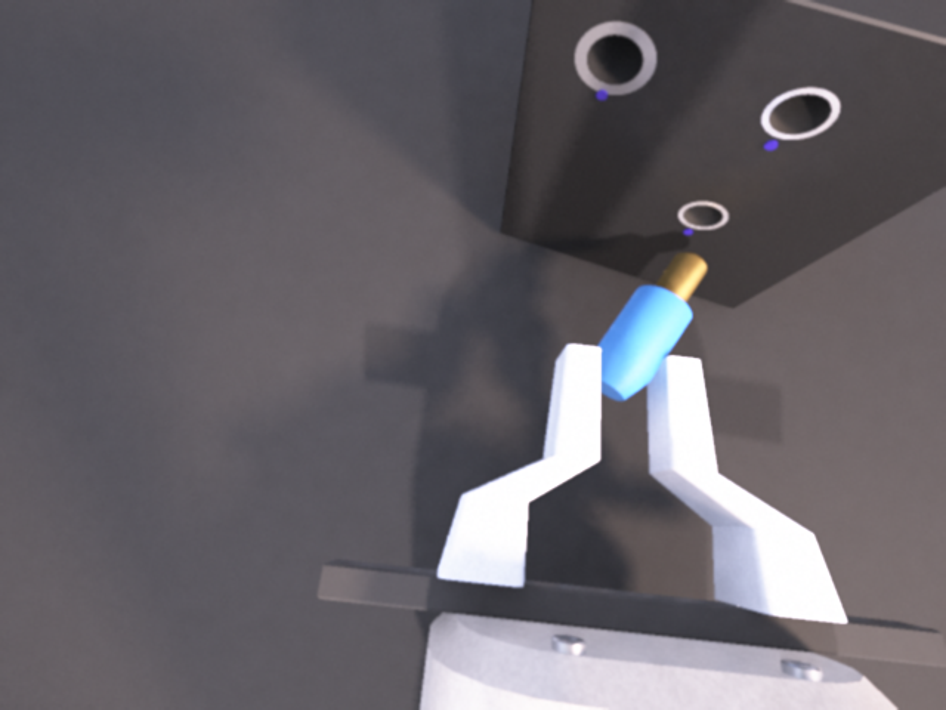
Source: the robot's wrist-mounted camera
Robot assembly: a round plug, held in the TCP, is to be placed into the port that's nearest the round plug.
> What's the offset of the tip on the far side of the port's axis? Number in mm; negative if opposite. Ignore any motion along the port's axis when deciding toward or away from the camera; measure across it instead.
6.3
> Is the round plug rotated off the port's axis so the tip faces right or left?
right
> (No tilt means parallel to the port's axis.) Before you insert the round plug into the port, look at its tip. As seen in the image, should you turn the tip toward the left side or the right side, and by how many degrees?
The left side, 16 degrees
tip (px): [692, 260]
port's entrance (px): [702, 216]
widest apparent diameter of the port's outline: 40 px
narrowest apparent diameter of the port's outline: 22 px
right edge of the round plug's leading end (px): [704, 264]
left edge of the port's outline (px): [683, 214]
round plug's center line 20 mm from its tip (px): [649, 324]
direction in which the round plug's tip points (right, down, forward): [0.59, -0.79, 0.17]
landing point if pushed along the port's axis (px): [700, 231]
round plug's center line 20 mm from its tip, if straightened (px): [673, 335]
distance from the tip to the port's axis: 6.3 mm
